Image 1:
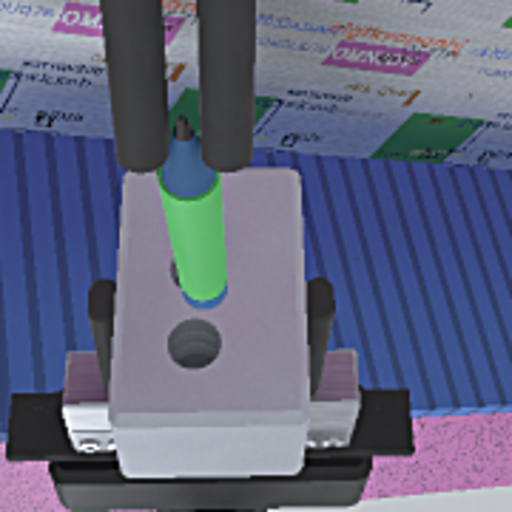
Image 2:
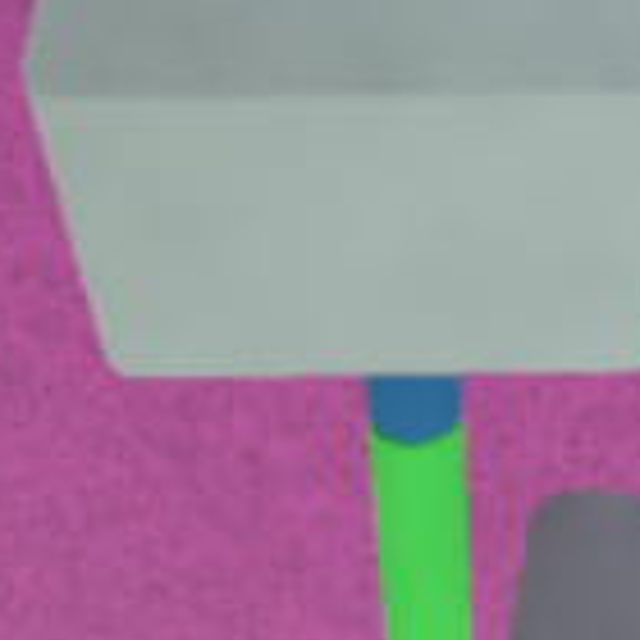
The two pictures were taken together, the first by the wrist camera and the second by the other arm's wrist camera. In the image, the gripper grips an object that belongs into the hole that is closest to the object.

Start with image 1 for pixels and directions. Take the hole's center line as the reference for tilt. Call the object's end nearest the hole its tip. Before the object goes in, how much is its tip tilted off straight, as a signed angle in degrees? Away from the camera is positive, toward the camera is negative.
+11°
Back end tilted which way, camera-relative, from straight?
Toward the camera.
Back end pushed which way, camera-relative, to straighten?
Away from the camera.
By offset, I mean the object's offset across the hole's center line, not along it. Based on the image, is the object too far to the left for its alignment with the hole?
No
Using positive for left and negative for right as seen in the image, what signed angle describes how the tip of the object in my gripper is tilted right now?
-2°
